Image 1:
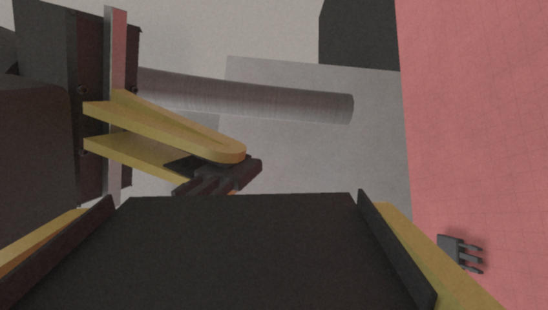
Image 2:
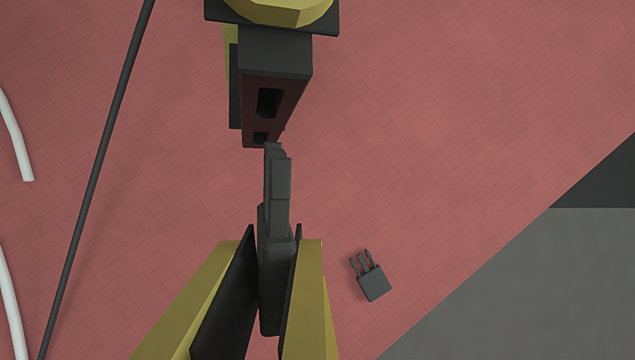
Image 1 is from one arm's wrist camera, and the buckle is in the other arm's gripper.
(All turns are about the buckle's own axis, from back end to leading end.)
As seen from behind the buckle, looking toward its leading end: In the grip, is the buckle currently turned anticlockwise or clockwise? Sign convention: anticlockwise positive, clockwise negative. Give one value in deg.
-14

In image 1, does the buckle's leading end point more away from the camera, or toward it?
toward
